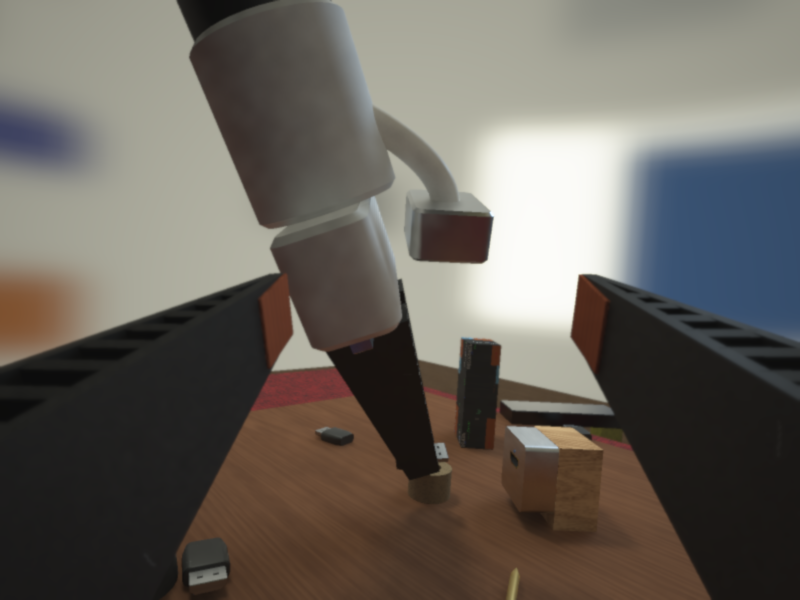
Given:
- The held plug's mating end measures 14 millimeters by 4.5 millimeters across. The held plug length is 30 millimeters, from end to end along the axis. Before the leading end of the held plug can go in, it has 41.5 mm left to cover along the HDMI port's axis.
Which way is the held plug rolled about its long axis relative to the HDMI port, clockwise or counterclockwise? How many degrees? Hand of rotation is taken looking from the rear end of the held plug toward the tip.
clockwise, 17 degrees
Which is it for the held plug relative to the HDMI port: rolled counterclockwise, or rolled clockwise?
clockwise
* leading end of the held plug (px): [446, 453]
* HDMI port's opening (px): [514, 460]
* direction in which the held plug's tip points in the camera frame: [1.00, -0.05, 0.08]
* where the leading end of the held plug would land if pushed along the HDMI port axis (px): [515, 456]
